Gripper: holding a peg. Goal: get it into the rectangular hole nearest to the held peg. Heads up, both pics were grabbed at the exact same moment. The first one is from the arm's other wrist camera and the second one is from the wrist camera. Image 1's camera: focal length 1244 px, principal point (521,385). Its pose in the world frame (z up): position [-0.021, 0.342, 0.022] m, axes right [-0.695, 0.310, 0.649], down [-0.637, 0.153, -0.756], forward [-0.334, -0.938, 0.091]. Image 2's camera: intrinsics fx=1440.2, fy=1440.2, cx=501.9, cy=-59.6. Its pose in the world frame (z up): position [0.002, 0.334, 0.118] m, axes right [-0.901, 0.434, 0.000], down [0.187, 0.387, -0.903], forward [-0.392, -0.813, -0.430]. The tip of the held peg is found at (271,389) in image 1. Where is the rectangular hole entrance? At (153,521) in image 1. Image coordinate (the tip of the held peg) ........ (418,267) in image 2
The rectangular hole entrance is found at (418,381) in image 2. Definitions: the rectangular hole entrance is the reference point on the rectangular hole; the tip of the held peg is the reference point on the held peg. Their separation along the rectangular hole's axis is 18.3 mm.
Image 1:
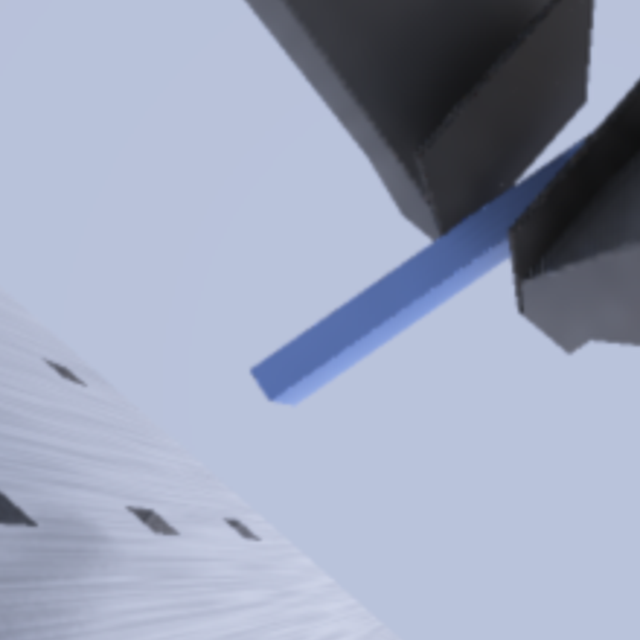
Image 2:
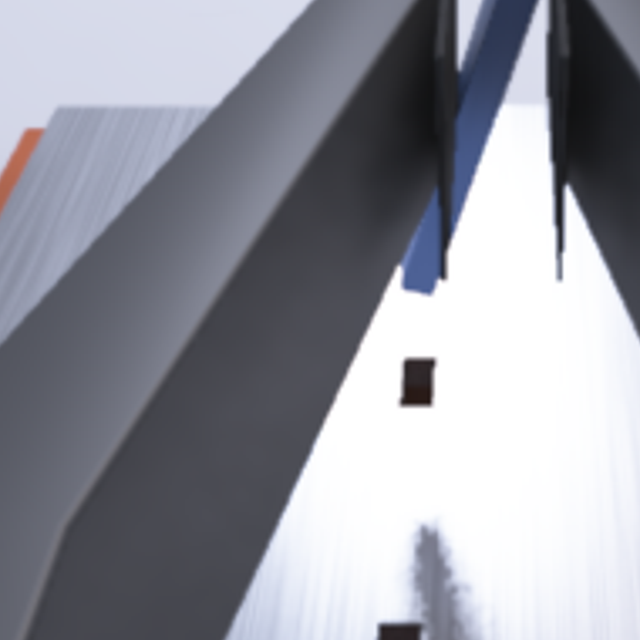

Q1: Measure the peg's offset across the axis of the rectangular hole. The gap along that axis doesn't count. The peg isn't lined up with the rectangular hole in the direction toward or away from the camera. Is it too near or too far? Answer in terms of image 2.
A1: Too near
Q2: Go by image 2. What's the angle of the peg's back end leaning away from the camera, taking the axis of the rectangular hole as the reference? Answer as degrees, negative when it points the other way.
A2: -7.5
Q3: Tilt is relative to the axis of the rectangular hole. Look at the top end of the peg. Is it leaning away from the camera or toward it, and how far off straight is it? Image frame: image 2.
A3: Toward the camera, 7.5 degrees
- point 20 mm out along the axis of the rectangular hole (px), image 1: (282,375)
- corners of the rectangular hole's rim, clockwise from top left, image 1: (124,505), (152,509), (181,535), (155,534)
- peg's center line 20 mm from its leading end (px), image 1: (430,279)
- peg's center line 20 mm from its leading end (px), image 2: (464,132)
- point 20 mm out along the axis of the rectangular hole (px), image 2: (413,243)
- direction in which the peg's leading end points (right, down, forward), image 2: [-0.27, 0.82, 0.51]
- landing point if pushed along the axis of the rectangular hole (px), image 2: (422,393)
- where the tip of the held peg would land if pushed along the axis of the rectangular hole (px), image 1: (152,524)
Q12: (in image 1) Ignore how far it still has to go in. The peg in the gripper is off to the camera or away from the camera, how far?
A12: To the camera, 2.2 mm.
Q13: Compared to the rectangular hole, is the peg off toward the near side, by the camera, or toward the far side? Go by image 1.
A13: Toward the near side, 2.2 mm.
